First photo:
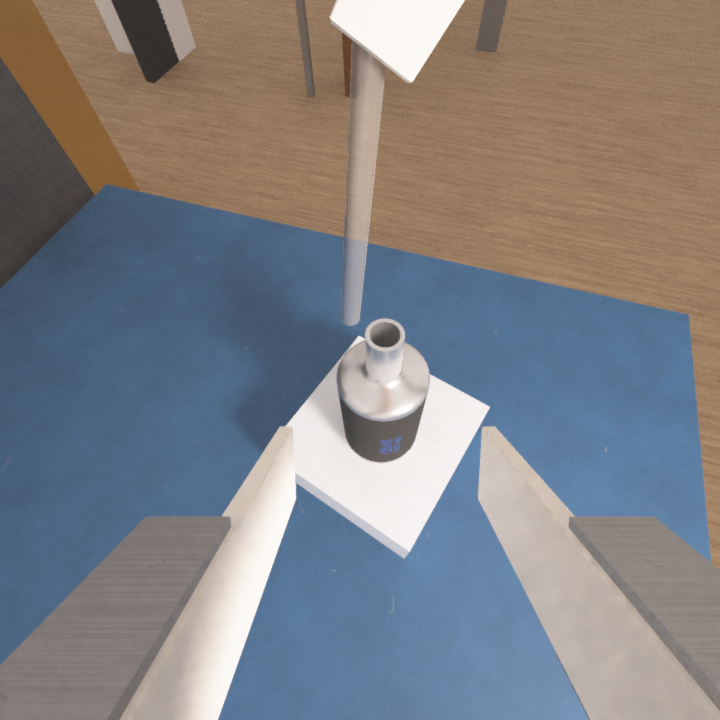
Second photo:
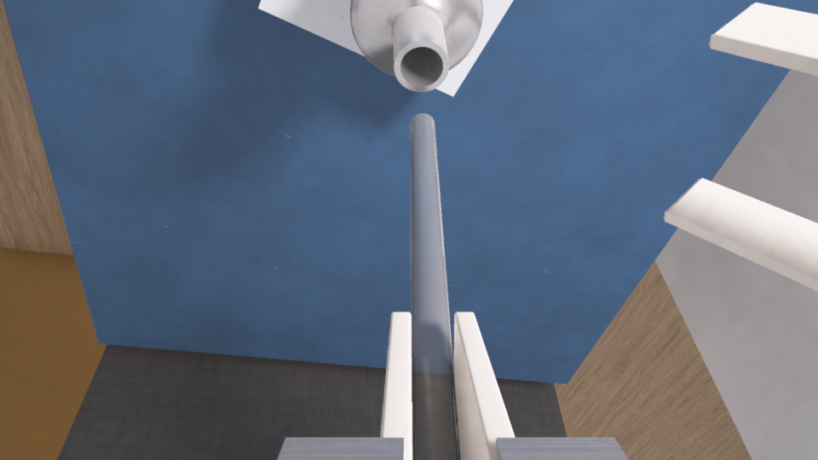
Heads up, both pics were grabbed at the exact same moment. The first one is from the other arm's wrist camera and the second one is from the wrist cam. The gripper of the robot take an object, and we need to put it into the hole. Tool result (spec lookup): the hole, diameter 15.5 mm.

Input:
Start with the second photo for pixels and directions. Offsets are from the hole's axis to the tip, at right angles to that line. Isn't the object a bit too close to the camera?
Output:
No

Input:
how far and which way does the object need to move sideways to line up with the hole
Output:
1.8 mm right

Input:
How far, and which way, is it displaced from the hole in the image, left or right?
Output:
1.8 mm left

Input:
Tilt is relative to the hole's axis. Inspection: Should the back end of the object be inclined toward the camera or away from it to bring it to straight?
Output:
The back end should be inclined 5° away from the camera.

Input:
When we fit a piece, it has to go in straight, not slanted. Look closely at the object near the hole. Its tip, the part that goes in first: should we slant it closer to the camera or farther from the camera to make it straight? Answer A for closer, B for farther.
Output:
A
